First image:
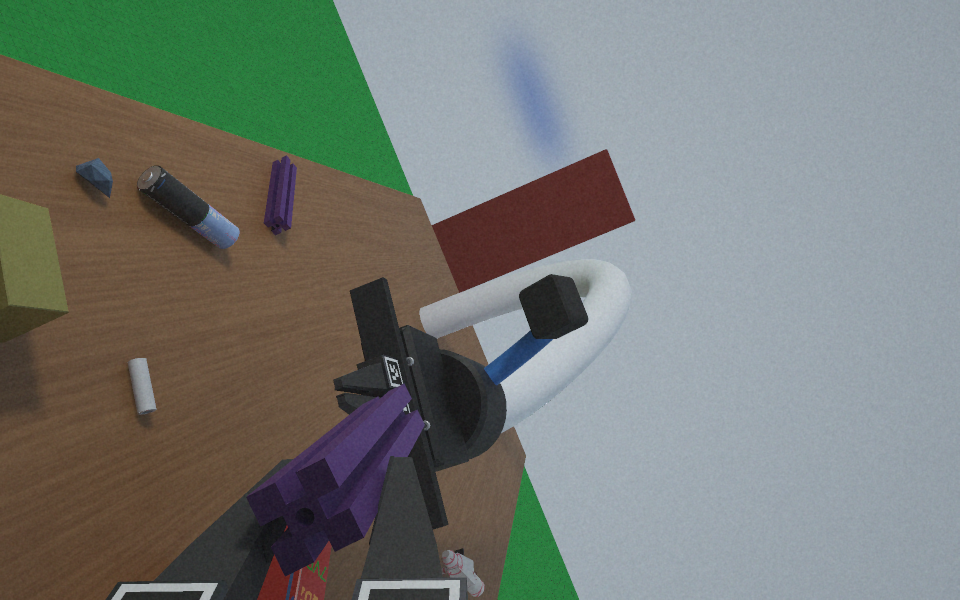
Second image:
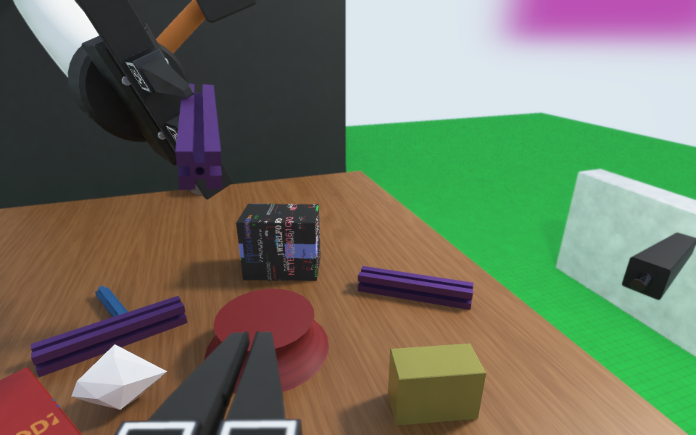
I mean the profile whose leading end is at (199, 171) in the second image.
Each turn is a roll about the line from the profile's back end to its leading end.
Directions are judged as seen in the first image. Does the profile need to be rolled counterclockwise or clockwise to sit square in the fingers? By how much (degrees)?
Clockwise, 25°
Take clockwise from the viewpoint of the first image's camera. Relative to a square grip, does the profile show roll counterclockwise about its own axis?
Yes
